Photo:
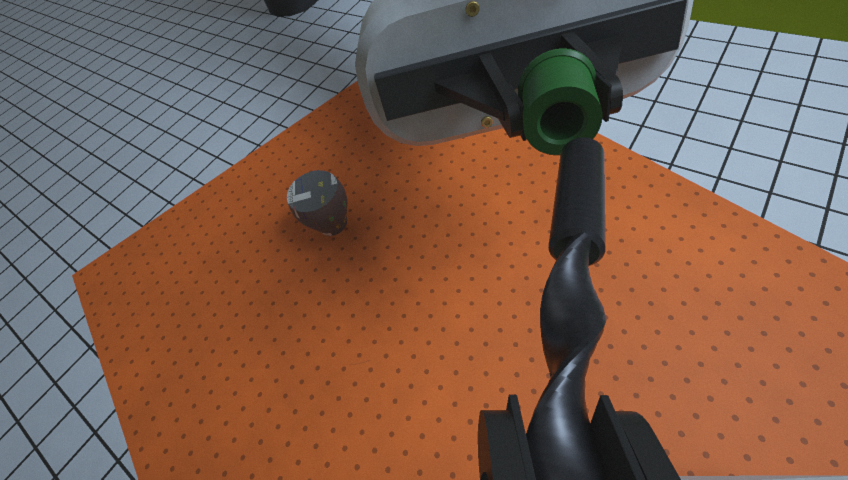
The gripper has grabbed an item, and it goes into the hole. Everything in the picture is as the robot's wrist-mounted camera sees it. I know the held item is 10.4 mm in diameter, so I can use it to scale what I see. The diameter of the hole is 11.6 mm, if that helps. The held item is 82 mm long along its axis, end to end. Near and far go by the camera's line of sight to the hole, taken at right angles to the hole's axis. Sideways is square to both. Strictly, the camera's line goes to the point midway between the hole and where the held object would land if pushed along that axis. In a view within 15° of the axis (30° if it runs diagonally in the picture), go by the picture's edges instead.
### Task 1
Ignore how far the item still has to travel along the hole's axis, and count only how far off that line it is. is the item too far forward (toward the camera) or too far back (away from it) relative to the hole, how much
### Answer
too far back, 2.3 mm
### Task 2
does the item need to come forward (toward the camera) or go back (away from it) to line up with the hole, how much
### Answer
forward, 2.3 mm
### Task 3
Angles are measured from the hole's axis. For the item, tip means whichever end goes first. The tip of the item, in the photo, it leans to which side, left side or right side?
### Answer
right
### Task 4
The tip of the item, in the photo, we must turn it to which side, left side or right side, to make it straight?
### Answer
left
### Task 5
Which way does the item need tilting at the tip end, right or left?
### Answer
Left
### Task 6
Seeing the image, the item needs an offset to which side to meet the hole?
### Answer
The left
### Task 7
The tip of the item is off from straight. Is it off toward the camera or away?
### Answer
away
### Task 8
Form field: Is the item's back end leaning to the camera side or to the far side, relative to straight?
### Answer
The back end leans 3° to the camera side.
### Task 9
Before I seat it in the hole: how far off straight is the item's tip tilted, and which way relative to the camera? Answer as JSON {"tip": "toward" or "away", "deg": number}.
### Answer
{"tip": "away", "deg": 3}
